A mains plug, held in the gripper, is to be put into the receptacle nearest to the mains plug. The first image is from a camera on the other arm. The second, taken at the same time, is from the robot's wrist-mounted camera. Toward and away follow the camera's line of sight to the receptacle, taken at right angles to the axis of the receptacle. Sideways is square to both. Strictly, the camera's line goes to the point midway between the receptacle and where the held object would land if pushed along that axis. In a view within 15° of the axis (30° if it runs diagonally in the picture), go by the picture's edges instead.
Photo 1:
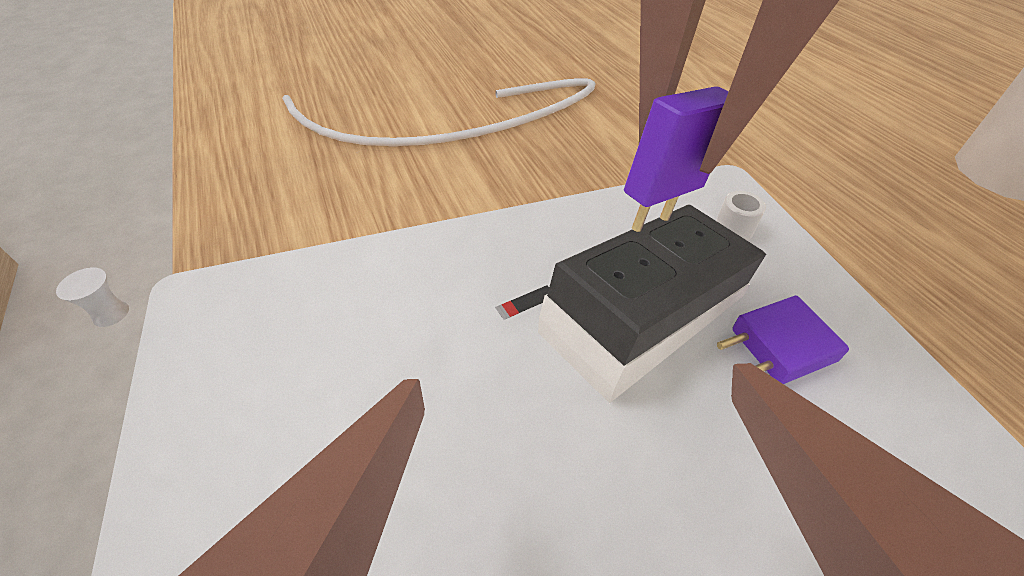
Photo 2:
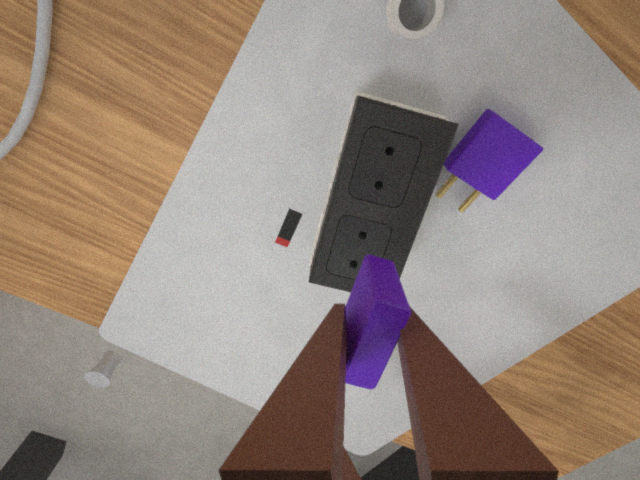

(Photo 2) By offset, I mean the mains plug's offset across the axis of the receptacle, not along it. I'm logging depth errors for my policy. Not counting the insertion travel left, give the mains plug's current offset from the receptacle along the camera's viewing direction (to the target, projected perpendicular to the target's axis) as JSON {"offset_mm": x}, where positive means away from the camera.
{"offset_mm": 2.1}
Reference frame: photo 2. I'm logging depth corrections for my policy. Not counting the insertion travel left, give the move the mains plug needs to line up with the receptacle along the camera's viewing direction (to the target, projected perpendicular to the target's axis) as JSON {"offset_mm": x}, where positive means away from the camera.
{"offset_mm": -2.1}
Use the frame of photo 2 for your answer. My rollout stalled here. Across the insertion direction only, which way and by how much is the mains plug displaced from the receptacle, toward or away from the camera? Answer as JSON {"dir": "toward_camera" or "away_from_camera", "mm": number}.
{"dir": "away_from_camera", "mm": 2.1}
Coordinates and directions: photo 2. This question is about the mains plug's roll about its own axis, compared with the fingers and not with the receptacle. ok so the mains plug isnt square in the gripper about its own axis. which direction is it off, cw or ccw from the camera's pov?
cw
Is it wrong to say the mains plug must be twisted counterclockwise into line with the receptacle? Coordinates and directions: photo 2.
No
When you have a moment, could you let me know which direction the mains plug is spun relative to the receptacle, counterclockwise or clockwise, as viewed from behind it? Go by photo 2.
Clockwise
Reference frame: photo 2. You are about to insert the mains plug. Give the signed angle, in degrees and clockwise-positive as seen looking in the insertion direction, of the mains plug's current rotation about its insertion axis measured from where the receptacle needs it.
+2.8°
